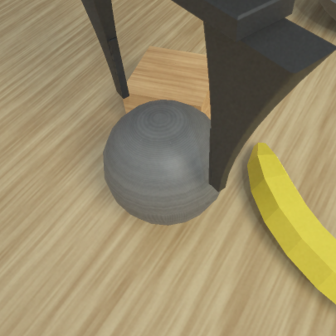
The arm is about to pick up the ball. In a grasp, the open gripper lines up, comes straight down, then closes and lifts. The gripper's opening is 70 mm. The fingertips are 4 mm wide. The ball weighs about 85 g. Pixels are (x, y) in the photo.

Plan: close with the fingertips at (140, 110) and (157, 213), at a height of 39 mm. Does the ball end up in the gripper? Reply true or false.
true
